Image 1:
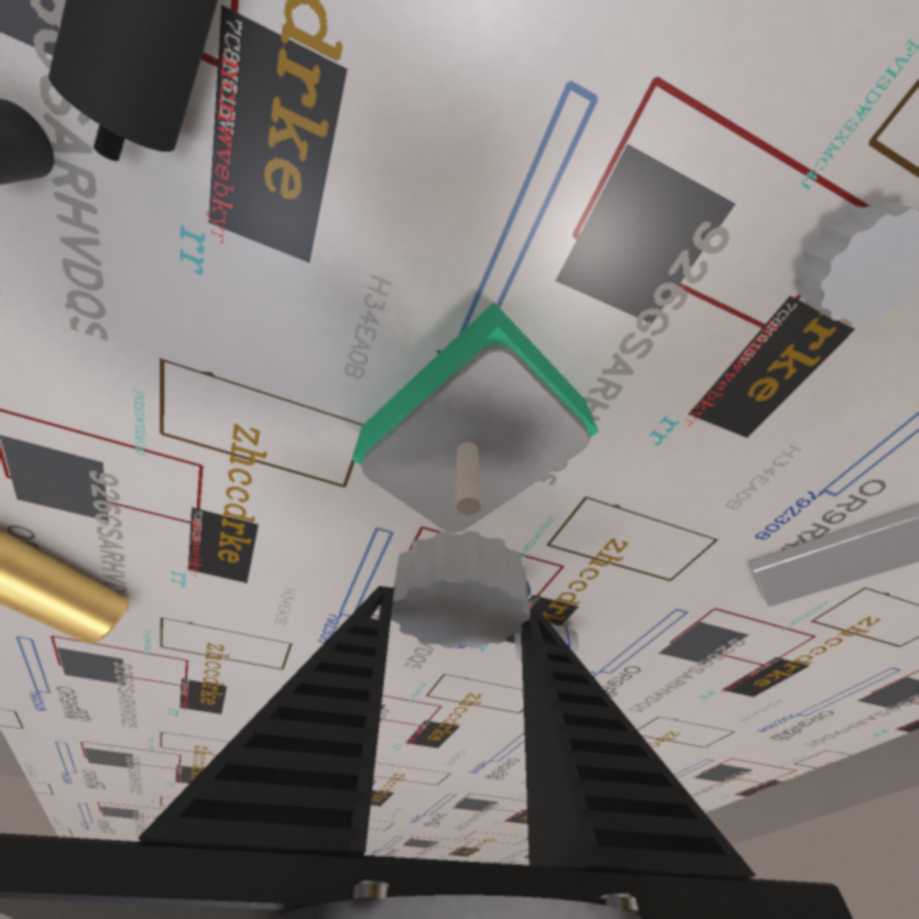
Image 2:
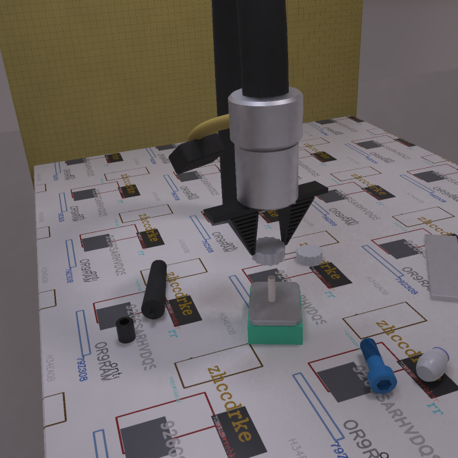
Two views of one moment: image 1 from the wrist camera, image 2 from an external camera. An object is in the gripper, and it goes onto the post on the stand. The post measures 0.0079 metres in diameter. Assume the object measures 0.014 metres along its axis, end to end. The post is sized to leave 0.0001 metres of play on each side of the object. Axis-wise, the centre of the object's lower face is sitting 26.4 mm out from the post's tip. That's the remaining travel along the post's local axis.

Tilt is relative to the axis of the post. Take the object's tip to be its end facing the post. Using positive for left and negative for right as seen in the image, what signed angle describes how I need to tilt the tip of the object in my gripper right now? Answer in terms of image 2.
-2°
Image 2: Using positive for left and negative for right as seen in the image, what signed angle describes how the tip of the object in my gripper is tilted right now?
2°
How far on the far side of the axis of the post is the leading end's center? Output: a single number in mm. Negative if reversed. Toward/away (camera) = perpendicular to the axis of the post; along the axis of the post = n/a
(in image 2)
-0.7
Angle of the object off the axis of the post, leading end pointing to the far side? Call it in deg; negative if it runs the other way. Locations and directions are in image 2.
4
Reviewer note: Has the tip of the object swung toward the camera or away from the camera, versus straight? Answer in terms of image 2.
The tip has swung 4° away from the camera.
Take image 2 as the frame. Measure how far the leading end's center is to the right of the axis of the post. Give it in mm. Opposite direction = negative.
-3.1
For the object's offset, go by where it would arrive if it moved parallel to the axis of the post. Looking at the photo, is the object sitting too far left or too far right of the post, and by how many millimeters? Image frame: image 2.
Too far left, 3.1 mm
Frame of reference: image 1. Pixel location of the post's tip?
(468, 506)
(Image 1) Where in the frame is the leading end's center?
(460, 570)
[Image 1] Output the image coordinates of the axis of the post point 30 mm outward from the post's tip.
(470, 585)
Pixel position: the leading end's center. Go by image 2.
(268, 256)
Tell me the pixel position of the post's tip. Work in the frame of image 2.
(271, 277)
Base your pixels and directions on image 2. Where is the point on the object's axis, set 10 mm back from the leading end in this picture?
(268, 248)
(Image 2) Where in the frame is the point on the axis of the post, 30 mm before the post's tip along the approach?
(270, 253)
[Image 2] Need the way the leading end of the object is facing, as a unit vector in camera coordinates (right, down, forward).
[0.02, 0.85, 0.52]
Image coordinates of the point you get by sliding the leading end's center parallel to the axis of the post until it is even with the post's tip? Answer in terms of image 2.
(268, 277)
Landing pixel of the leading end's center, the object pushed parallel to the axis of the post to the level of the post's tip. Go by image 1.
(460, 502)
